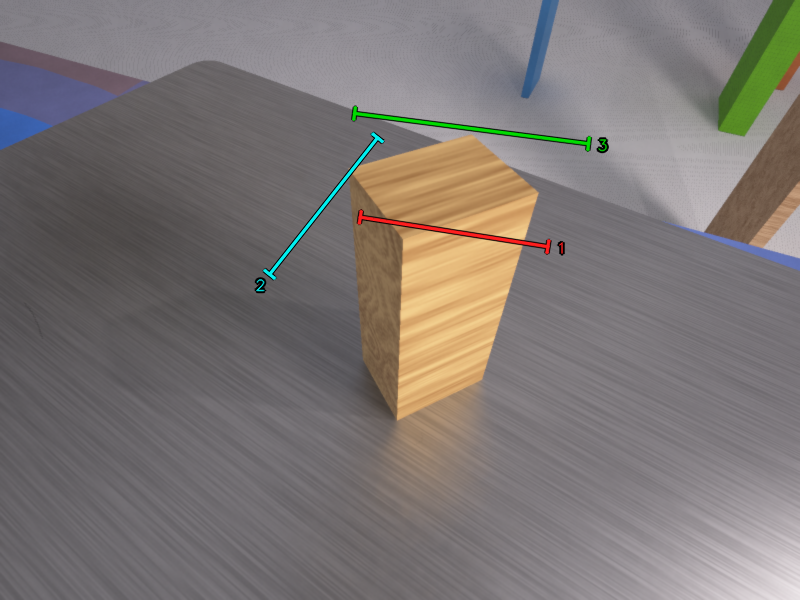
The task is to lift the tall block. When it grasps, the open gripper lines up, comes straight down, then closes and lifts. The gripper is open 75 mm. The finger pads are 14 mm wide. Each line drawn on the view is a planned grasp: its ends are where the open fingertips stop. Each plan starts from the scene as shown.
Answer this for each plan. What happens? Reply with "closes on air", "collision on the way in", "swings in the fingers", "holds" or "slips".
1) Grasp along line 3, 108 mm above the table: closes on air
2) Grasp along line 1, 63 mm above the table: slips
